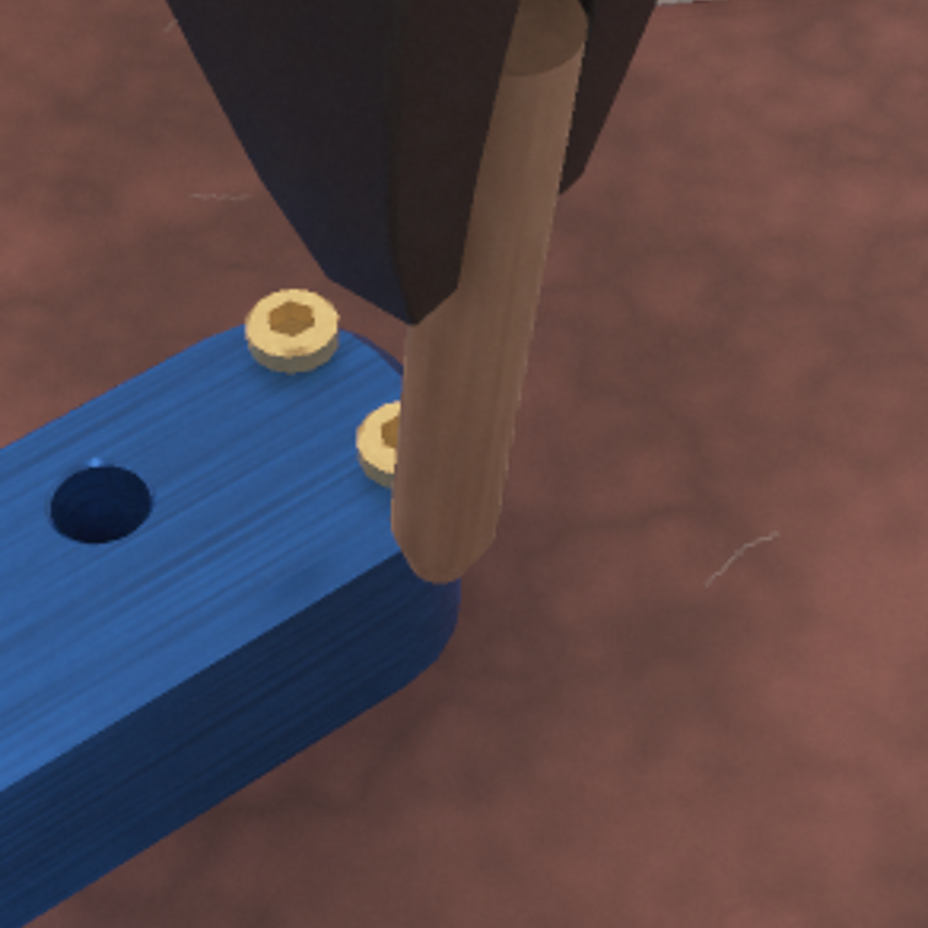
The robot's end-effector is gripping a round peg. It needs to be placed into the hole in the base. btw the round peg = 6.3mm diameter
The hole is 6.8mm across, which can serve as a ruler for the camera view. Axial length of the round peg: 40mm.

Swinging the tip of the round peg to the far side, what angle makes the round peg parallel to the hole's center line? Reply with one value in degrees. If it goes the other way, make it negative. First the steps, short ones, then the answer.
Tip at x=438, y=557
30 mm back along its center line: x=487, y=193
If it were straight, that would be at x=426, y=155
The difference has a component of 42.5 px to the near side
At about 14.98 px/mm, that's 42.5 / 14.98 = 2.8 mm
Its rear end leans asin(2.8 / 30) = 5° that way, so its tip points to the far side
=> -5
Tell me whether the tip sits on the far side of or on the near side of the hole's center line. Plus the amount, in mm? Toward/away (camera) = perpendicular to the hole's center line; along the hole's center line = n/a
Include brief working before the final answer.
Tip at x=438, y=557, hole at x=99, y=500
Gap along the axis ≈ 7.1 mm
Pushed straight in, it lands at x=440, y=626
Its miss has a component of 175.4 px to the near side
Scale that way ≈ 12.02 px/mm
Offset = 175.4 / 12.02 = 14.6 mm
=> Near side, 14.6 mm
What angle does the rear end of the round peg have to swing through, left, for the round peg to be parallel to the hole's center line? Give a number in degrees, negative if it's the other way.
4
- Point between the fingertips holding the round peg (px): x=456, y=236
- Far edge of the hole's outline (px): x=95, y=463
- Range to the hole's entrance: 12.7 cm
